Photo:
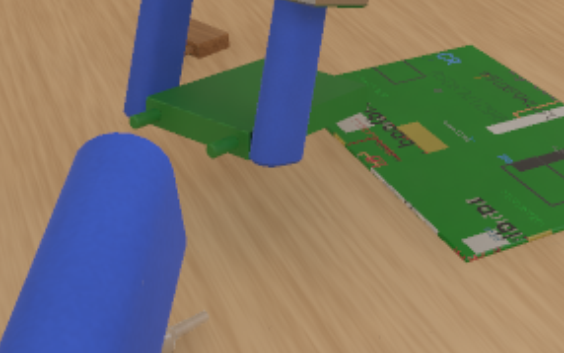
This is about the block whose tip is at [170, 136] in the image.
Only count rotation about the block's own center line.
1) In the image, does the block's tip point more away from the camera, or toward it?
Toward
